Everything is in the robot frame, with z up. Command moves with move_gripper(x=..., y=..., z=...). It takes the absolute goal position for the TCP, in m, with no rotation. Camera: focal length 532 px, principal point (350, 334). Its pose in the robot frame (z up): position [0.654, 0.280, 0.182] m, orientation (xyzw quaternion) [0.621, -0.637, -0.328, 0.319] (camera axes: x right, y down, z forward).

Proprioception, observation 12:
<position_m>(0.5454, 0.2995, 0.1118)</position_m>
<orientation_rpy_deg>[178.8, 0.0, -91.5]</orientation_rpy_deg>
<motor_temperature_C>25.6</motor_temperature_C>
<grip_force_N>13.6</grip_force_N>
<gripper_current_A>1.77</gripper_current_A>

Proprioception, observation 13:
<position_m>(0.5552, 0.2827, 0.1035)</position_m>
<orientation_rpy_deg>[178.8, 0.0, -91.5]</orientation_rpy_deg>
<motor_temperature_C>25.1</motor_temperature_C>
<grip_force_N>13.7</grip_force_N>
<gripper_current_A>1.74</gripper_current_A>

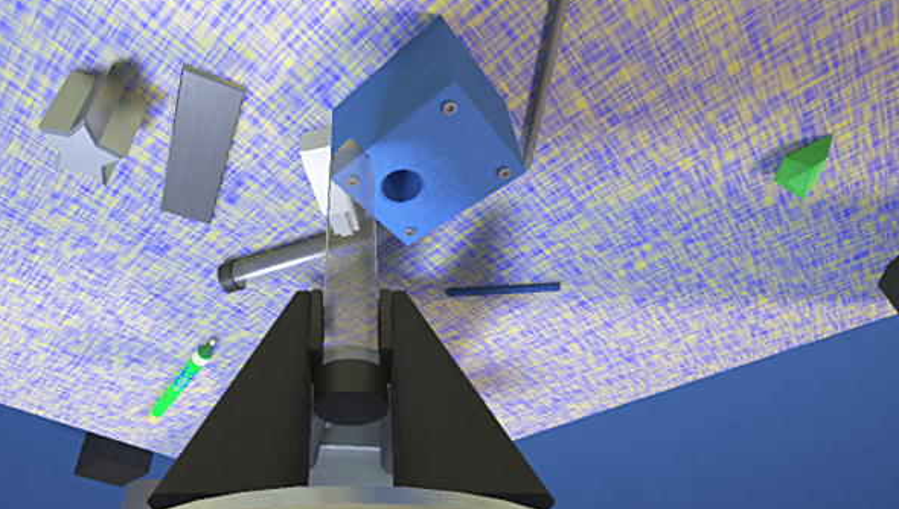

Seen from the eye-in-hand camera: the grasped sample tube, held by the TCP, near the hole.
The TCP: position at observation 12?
(0.5454, 0.2995, 0.1118)
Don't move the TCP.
move_gripper(x=0.5552, y=0.2827, z=0.1035)
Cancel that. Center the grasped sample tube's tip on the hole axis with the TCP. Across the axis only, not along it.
move_gripper(x=0.5326, y=0.2655, z=0.1035)
